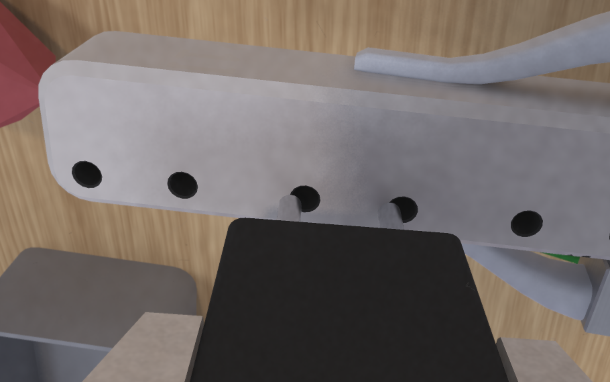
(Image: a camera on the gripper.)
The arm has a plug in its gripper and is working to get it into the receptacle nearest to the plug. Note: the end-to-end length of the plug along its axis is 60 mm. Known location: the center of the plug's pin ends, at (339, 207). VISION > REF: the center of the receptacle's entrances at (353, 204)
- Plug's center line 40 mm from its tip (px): (346, 360)
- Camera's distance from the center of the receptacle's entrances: 12.0 cm
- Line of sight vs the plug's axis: 31°
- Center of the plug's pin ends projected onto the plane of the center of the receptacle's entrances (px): (339, 202)
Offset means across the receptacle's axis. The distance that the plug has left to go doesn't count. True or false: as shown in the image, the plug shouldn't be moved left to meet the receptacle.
True
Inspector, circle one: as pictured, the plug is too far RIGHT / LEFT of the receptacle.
Left
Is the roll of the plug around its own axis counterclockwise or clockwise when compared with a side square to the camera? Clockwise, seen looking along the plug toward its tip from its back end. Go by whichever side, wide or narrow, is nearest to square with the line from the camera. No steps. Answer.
Clockwise
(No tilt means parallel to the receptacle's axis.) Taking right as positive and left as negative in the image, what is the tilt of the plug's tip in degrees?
-4°
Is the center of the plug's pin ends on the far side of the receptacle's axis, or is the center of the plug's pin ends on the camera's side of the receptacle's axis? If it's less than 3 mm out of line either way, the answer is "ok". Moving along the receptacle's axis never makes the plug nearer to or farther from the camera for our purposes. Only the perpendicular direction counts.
ok
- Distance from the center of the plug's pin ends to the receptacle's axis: 3 mm
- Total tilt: 4°
